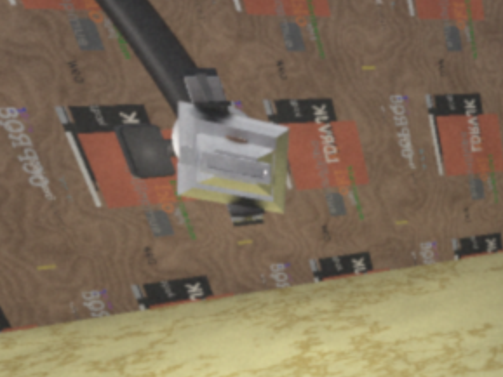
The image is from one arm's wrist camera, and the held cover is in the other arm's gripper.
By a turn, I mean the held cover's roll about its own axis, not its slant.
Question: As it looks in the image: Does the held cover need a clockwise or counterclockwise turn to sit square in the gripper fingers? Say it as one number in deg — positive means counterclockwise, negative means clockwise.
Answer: 18
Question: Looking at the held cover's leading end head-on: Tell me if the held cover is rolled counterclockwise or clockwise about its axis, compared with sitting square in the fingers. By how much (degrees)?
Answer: 18° clockwise
